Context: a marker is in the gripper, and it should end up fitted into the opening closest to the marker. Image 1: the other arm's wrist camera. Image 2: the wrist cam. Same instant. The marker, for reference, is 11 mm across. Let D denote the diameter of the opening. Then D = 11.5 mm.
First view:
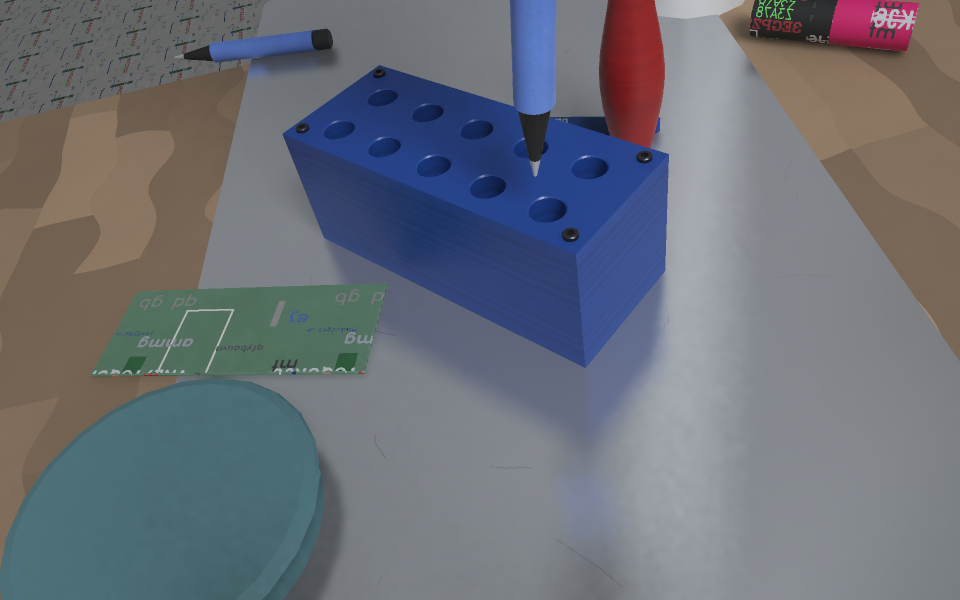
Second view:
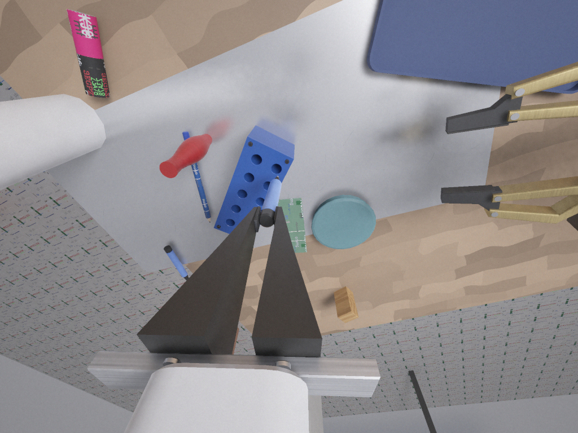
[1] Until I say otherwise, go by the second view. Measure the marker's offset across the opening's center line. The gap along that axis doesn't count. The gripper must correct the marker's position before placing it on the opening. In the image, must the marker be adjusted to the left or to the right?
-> To the left

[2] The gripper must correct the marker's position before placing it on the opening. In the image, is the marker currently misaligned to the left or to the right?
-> To the right

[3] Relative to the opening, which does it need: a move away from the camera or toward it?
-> toward

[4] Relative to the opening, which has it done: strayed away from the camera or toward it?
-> away

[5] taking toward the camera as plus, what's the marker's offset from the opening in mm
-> -1.1 mm

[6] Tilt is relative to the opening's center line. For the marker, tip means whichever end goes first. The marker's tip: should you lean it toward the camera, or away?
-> toward

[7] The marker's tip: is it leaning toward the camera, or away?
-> away
